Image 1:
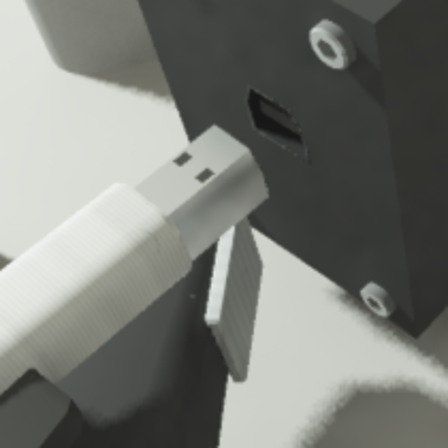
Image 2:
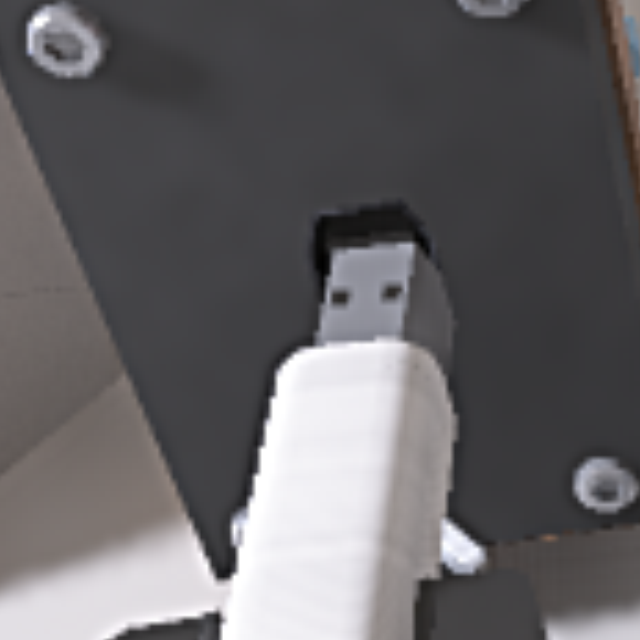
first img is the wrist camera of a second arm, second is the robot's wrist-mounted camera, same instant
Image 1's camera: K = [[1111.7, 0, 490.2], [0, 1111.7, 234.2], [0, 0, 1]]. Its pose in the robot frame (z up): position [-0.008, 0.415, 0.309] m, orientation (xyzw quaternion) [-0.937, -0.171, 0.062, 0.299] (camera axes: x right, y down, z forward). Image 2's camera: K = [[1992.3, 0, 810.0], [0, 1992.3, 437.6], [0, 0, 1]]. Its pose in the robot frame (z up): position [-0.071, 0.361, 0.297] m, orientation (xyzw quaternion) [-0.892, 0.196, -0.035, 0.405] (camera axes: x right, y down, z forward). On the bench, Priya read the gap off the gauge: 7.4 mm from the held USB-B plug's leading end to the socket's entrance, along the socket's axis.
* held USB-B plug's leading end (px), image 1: (240, 157)
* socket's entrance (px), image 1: (275, 122)
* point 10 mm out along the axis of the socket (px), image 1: (213, 175)
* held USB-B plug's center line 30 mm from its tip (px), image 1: (17, 336)
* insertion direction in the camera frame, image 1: [0.61, -0.65, 0.45]
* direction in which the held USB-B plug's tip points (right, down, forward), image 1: [0.64, -0.63, 0.44]
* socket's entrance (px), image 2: (371, 254)
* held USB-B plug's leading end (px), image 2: (387, 286)
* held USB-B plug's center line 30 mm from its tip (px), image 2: (336, 595)
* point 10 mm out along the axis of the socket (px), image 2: (362, 338)
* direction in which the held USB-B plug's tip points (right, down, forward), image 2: [-0.06, -0.67, 0.74]
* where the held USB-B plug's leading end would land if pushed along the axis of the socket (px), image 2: (393, 225)
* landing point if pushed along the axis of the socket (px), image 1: (285, 117)
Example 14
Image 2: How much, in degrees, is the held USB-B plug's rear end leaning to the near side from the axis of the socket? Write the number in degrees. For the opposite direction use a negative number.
-1
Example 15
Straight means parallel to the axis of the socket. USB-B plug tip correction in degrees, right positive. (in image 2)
-2
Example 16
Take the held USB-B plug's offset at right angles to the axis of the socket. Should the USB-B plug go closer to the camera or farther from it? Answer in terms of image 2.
Farther
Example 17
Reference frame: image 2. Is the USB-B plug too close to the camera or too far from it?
Too close
